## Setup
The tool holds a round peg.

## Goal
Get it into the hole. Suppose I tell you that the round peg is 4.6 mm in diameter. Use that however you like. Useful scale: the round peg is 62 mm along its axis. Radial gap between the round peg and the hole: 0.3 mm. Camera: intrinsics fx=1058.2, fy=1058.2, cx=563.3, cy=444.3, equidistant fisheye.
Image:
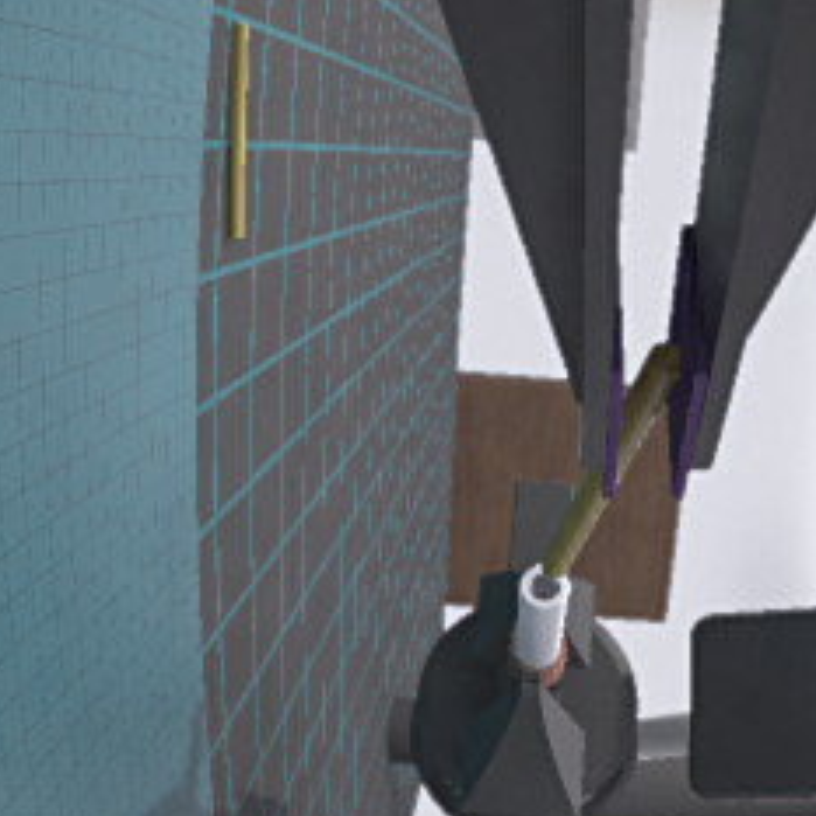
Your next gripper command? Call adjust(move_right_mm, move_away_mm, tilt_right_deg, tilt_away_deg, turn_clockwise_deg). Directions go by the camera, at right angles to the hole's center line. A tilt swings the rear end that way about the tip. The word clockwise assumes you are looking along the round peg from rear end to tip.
adjust(-1.2, 0.1, -10, -1, 0)
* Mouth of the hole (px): x=544, y=586
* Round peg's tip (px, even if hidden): x=553, y=567
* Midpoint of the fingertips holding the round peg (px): x=640, y=427
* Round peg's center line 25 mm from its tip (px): x=590, y=499
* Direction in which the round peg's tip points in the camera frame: [-0.23, 0.50, 0.83]
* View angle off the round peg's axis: 27 degrees
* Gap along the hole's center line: 8.8 mm
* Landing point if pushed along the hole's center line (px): x=550, y=588
